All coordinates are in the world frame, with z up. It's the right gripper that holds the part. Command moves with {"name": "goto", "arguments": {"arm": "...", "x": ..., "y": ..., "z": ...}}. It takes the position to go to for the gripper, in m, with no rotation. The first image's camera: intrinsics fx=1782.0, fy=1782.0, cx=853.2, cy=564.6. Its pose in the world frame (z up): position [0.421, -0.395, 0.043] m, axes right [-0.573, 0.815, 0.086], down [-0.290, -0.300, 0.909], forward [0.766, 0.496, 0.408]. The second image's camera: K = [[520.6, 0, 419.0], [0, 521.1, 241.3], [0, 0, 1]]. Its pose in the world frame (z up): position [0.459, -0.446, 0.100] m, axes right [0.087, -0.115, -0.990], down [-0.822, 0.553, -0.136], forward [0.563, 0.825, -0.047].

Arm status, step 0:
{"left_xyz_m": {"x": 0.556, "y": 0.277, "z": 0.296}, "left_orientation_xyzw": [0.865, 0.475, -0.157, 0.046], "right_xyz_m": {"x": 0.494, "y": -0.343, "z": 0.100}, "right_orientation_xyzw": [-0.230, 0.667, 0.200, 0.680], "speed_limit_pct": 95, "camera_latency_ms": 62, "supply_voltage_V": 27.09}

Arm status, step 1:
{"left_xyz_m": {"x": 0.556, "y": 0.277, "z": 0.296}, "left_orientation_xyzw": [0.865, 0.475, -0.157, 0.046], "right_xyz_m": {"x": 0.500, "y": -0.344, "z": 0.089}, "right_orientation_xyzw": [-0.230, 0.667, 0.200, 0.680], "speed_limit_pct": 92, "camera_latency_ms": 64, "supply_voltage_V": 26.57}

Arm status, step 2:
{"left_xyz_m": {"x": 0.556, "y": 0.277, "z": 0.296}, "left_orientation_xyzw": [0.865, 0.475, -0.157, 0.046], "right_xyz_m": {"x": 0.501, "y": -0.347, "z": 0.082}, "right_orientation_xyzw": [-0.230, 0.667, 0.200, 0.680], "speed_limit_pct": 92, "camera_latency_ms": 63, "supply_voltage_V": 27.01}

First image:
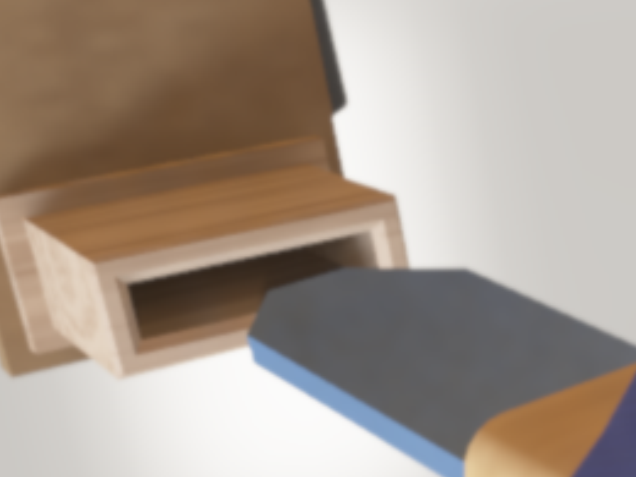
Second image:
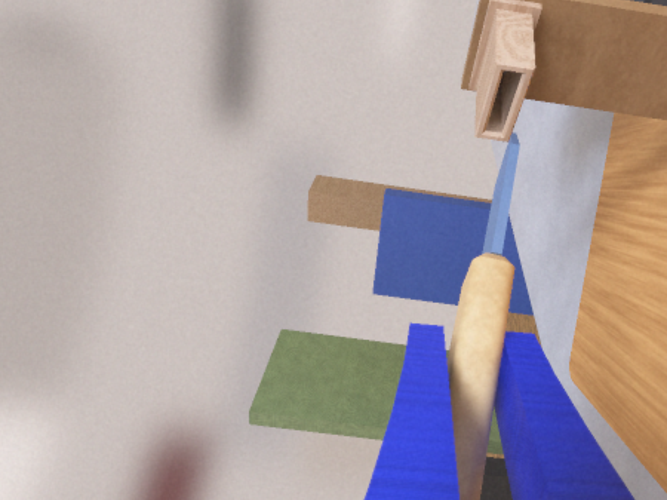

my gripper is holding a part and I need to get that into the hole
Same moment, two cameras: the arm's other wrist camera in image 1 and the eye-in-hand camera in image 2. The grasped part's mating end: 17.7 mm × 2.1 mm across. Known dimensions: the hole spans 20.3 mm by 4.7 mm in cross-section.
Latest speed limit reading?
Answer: 92%
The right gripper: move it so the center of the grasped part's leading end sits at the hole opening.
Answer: {"name": "goto", "arguments": {"arm": "right", "x": 0.513, "y": -0.347, "z": 0.084}}
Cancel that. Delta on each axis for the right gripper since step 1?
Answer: {"x": 0.001, "y": -0.003, "z": -0.007}
